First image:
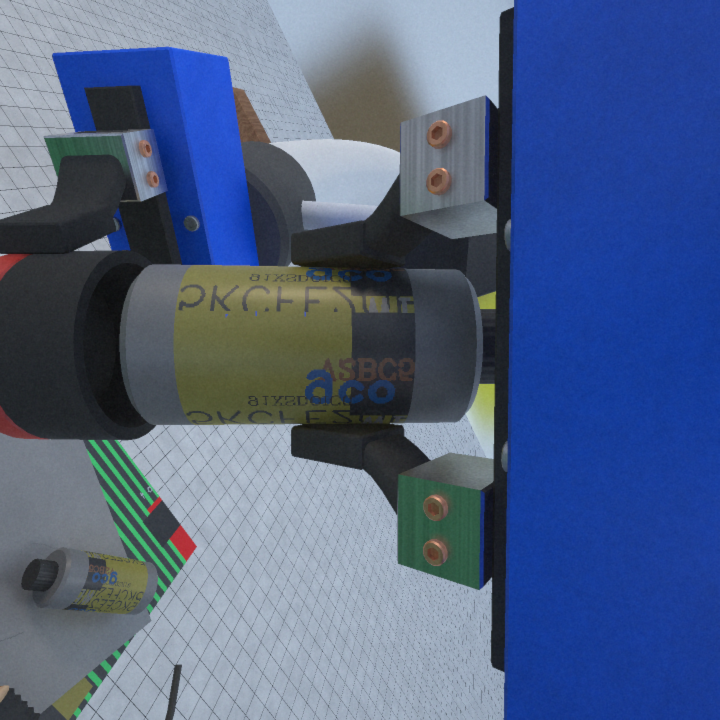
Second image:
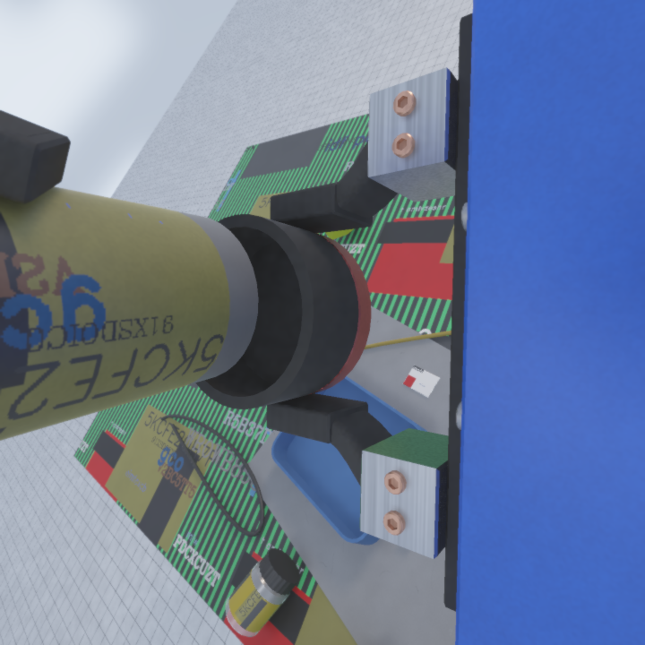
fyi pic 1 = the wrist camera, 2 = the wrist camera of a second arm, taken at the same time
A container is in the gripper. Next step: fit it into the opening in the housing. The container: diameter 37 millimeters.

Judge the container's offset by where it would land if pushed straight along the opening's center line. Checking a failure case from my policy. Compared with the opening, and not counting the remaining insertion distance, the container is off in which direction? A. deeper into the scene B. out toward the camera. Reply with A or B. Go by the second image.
A
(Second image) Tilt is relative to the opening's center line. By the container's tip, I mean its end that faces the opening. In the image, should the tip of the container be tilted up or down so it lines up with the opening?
down
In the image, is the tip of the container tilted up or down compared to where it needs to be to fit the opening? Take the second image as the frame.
up
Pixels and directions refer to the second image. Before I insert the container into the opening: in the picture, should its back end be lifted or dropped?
Lifted
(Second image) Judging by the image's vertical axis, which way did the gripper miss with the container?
Up
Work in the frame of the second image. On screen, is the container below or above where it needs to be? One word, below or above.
above
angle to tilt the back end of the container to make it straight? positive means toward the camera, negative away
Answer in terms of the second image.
-7°
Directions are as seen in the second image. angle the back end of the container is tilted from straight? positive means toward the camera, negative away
+7°
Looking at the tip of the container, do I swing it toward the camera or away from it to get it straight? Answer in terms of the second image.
Toward
